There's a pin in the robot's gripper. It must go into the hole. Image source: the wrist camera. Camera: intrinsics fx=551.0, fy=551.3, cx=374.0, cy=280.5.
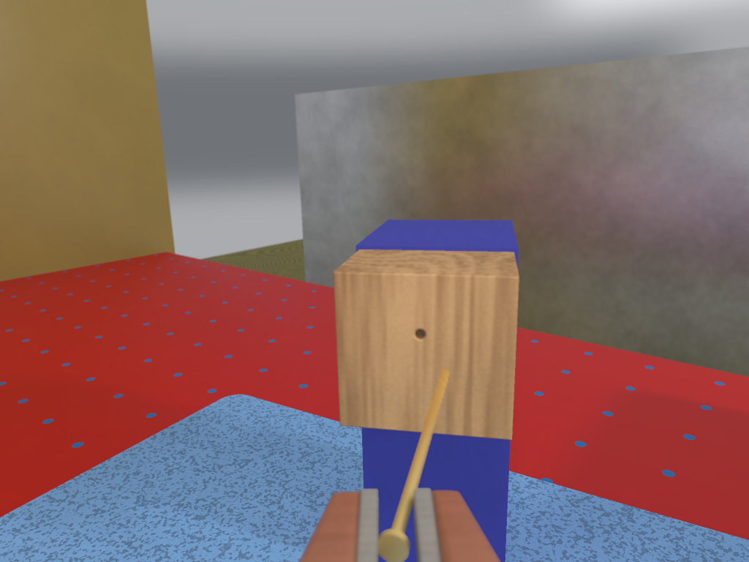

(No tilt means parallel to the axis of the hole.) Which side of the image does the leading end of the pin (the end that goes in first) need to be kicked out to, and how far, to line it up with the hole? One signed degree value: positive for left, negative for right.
2°

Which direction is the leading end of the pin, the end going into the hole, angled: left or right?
right

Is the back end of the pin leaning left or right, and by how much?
Left, 2°

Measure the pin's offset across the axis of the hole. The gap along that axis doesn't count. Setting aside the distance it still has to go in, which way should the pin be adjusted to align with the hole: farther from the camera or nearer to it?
Nearer

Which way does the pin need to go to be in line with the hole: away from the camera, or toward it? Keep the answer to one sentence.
It needs to go toward the camera.

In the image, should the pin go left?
Yes

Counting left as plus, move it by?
7.5 mm
